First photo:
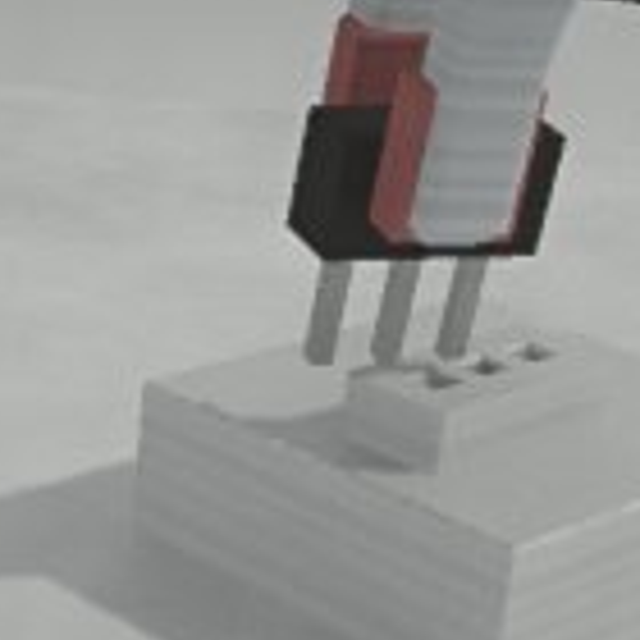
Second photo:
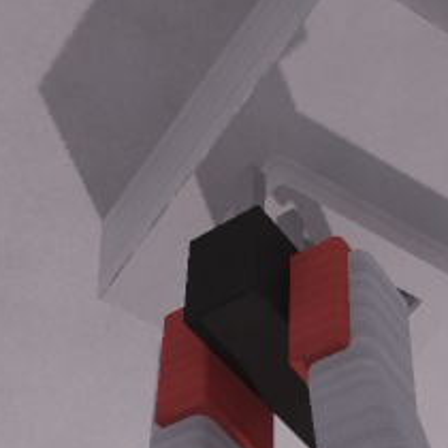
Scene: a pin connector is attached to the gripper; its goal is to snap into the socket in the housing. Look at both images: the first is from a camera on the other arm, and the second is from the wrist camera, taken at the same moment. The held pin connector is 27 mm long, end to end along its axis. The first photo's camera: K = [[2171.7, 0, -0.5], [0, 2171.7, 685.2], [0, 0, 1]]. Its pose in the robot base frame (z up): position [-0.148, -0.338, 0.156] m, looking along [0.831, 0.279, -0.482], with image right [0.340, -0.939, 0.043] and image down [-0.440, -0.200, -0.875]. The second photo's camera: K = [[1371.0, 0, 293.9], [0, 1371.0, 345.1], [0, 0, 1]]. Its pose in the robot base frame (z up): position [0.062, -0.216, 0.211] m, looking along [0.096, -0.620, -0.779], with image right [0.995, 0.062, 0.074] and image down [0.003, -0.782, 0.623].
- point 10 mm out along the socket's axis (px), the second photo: (356, 326)
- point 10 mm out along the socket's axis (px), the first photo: (497, 278)
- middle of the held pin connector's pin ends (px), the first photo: (383, 357)
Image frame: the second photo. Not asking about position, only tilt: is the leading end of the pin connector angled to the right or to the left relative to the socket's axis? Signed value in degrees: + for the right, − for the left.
4.9
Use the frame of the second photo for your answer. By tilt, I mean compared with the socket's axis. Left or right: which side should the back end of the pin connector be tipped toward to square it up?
Right
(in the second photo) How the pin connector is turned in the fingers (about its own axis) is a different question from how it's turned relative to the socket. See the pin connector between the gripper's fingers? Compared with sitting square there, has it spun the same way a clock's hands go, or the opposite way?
It has spun the opposite way to a clock's hands, by 2.6°.
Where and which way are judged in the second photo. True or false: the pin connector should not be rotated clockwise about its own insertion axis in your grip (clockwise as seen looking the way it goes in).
False
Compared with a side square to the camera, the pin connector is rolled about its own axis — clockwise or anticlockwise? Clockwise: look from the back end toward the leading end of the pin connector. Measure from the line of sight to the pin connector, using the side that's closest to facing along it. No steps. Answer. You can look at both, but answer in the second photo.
anticlockwise
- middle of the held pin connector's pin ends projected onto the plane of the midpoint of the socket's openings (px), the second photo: (289, 210)
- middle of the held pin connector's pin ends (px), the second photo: (290, 219)
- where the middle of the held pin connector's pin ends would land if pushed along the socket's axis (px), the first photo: (381, 374)
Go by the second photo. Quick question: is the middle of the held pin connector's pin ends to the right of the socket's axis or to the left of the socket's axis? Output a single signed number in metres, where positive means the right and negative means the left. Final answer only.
-0.0058
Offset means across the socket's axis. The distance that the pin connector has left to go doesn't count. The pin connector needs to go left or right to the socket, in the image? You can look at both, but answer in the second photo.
Right
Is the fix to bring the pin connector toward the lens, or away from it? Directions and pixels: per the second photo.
Away from the lens, 11.2 mm.
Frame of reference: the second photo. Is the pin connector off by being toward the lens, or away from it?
Toward the lens, 11.2 mm.
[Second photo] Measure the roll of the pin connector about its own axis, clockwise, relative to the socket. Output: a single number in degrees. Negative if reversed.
20.9
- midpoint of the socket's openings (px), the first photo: (483, 365)
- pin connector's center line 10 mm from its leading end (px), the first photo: (403, 272)
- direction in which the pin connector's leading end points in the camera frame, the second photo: [0.00, -0.69, 0.72]
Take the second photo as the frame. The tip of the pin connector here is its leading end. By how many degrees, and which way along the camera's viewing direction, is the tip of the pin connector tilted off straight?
4.6° toward the camera
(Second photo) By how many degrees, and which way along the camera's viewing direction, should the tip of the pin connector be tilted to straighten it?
4.6° away from the camera
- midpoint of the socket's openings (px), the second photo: (347, 277)
